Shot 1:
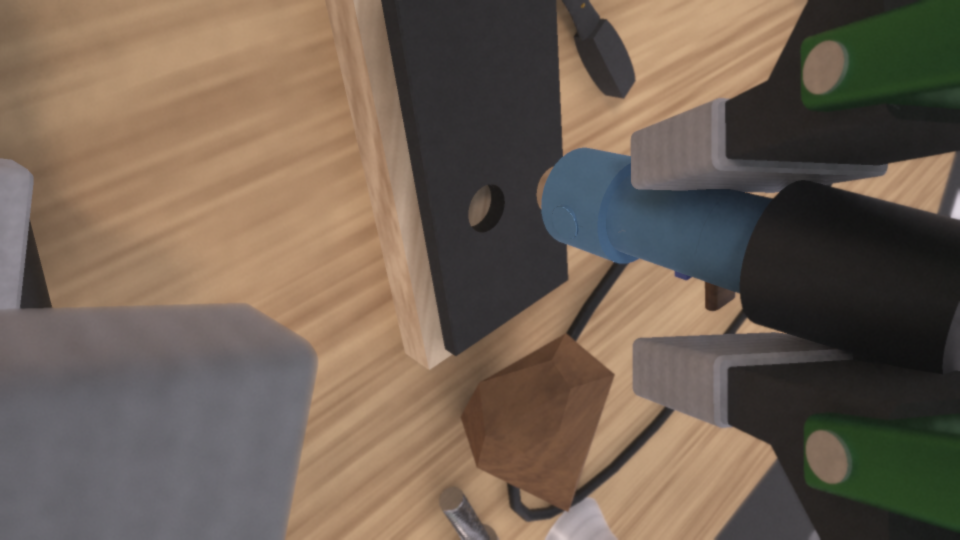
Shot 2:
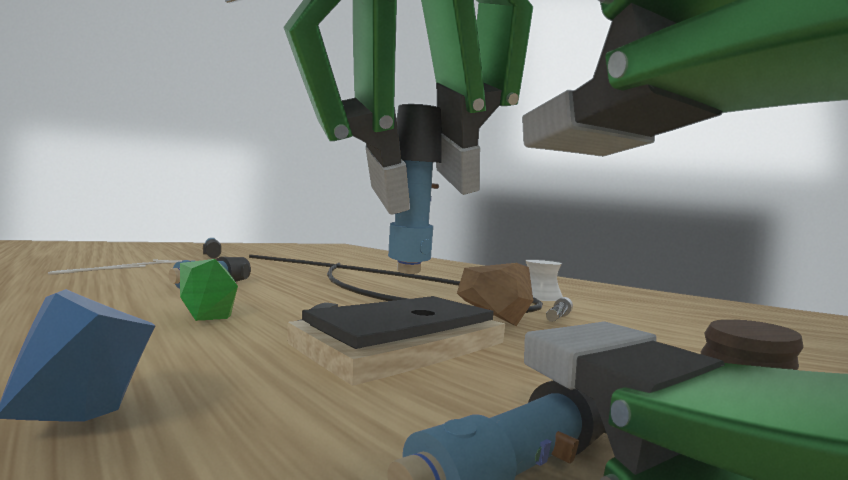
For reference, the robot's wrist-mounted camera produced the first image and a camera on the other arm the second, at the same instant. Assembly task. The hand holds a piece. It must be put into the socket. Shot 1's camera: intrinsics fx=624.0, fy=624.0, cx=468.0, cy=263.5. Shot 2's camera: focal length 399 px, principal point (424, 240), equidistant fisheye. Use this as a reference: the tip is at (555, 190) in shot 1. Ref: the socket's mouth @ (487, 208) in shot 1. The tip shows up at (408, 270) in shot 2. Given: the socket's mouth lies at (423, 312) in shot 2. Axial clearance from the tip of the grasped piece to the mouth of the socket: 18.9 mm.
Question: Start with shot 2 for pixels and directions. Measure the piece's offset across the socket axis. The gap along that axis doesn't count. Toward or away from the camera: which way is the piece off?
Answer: Toward the camera
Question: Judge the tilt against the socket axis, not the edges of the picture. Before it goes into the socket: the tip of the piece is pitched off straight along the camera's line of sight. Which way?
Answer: Away from the lens
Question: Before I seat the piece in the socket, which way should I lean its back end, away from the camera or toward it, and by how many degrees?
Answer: Away from the camera, by 8 degrees.
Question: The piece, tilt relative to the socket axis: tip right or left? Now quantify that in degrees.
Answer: 0°
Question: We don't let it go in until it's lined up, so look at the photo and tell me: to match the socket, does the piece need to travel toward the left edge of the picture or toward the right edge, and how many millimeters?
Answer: Toward the right edge, 7.6 mm
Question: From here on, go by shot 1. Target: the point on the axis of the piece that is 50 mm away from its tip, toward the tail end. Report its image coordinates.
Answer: (814, 262)
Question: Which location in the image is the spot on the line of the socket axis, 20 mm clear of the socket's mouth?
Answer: (555, 235)
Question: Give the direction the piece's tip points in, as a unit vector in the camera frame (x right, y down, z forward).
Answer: [-0.58, -0.28, 0.77]
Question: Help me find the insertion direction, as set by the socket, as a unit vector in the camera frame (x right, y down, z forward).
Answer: [-0.66, -0.33, 0.67]
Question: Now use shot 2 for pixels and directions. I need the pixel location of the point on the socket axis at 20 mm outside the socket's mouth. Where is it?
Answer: (426, 268)
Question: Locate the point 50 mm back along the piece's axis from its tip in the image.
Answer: (416, 151)
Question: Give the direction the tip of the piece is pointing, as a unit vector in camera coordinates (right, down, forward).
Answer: [-0.07, 0.98, 0.18]
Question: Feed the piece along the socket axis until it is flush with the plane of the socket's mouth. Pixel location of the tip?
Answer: (405, 314)
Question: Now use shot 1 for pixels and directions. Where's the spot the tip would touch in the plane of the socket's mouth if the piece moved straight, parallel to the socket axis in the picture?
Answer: (488, 168)
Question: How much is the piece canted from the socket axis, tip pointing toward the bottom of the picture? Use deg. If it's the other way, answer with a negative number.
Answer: 1
